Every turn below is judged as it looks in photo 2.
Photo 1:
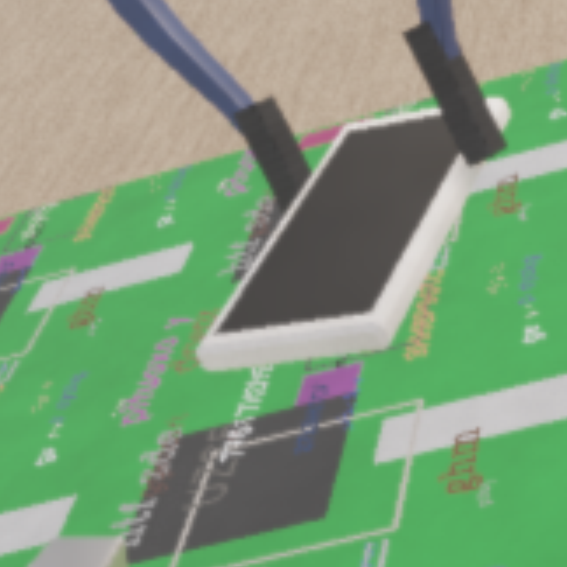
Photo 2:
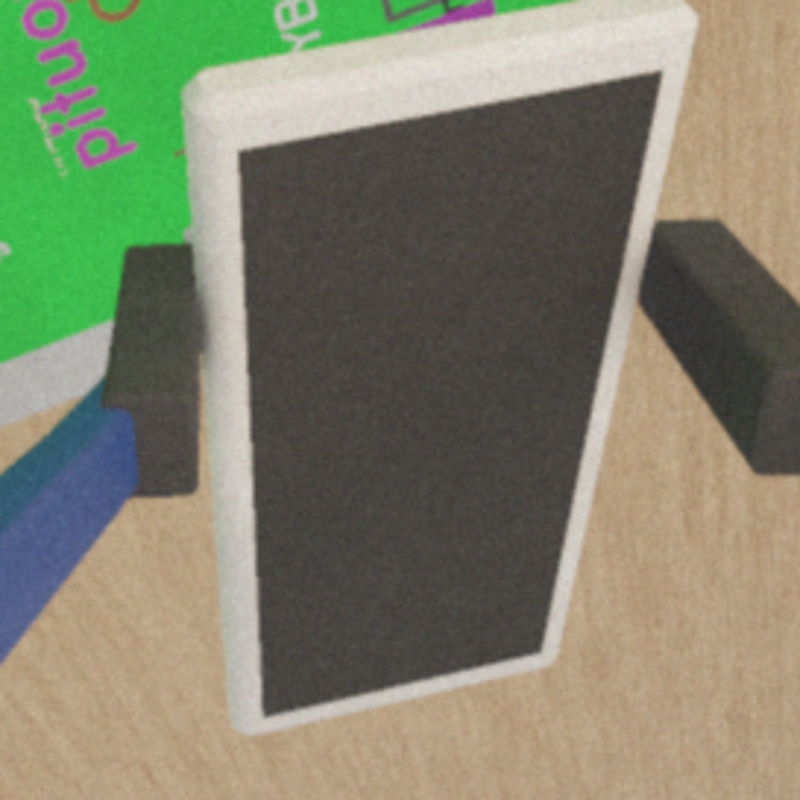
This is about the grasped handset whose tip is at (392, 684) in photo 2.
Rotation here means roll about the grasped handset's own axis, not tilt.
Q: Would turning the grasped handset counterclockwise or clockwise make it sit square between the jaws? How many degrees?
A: Clockwise, 13°
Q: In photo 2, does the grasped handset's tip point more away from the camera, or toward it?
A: Away
